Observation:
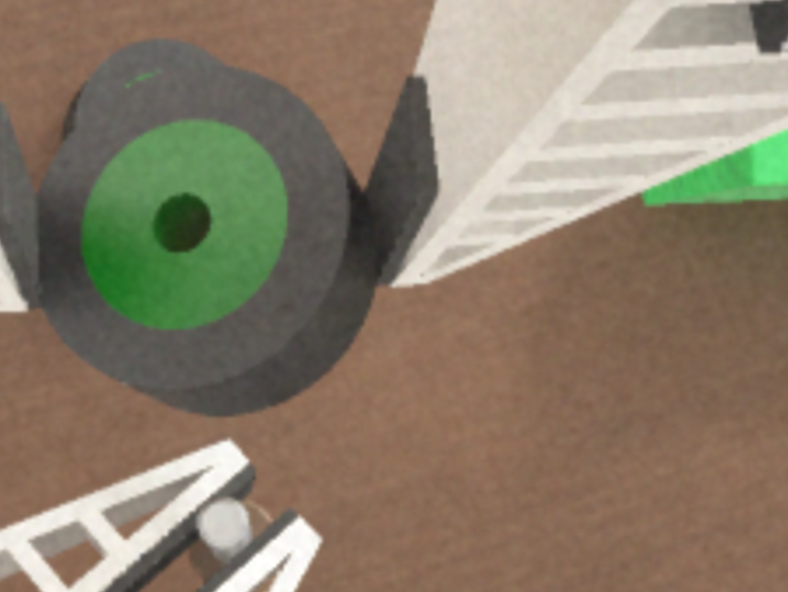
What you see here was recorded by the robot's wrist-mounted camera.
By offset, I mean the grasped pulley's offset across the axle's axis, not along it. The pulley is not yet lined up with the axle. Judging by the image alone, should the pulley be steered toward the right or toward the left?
Toward the left
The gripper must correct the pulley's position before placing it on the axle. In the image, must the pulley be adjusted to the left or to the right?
To the left
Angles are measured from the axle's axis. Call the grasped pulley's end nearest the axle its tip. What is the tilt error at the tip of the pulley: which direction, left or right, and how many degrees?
Right, 15.3°
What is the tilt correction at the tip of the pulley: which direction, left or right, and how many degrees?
Left, 15.3°
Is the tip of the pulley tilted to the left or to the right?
The tip is tilted to the right.
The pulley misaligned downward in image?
No
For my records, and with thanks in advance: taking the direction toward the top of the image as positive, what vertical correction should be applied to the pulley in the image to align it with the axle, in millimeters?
-33 mm
